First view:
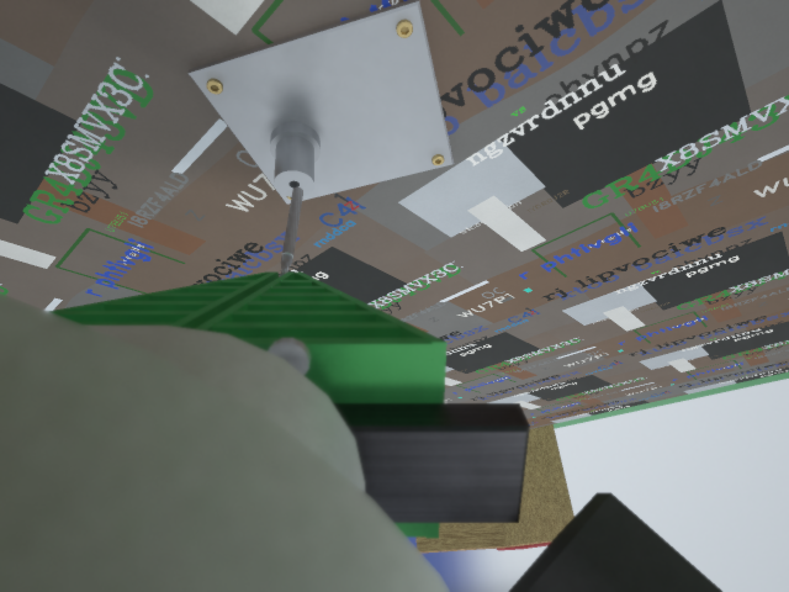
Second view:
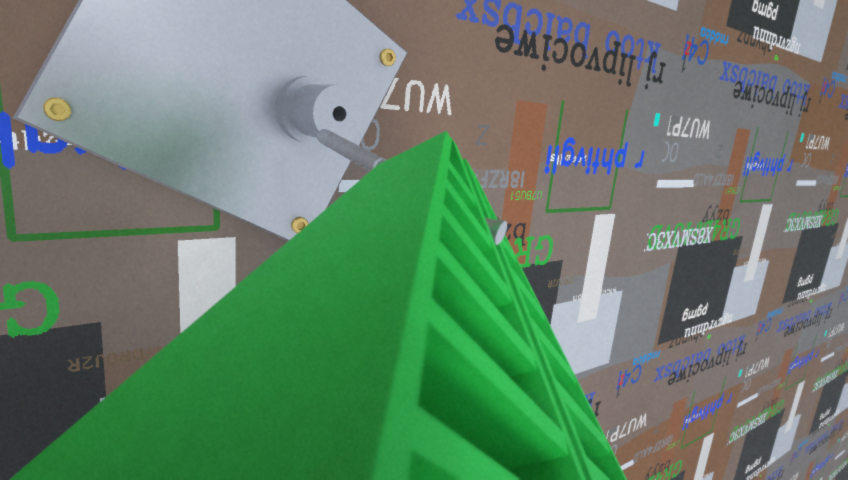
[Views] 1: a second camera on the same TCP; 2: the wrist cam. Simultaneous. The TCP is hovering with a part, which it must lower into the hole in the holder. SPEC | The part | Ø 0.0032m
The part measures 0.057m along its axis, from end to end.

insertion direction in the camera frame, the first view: [-0.08, -0.88, 0.46]
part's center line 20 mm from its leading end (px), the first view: (290, 241)
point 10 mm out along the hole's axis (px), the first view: (293, 208)
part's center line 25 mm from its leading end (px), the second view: (380, 166)
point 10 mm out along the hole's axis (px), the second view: (359, 116)
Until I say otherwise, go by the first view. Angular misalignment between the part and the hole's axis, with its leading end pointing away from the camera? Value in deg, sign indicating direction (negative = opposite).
5.0
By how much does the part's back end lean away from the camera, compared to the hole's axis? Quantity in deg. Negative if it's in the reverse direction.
-5.0
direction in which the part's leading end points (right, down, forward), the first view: [0.00, -0.83, 0.56]
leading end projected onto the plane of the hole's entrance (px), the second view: (304, 132)
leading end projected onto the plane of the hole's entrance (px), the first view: (298, 164)
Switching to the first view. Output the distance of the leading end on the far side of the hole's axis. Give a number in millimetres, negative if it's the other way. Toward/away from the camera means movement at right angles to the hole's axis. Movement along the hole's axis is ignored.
-9.5
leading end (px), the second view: (323, 136)
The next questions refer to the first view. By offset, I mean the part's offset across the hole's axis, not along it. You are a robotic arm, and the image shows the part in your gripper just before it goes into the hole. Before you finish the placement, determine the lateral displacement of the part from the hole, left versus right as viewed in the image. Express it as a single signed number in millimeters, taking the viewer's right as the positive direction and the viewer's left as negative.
+1.3 mm
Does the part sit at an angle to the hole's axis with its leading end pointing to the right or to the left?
right
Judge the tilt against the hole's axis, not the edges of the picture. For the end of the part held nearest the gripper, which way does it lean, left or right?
left
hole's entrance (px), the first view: (294, 184)
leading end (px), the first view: (298, 190)
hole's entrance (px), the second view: (339, 113)
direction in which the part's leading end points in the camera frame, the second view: [-0.54, -0.37, 0.76]
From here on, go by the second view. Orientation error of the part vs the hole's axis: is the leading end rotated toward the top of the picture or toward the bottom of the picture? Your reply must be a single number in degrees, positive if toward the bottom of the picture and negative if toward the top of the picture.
-7.4
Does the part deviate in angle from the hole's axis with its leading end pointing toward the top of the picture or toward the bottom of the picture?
up
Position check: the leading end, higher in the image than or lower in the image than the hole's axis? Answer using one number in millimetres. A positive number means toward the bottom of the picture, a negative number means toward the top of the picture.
5.3
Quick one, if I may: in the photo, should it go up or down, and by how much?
Up, 5.3 mm
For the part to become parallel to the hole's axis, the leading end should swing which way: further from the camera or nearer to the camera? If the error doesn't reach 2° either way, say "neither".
neither
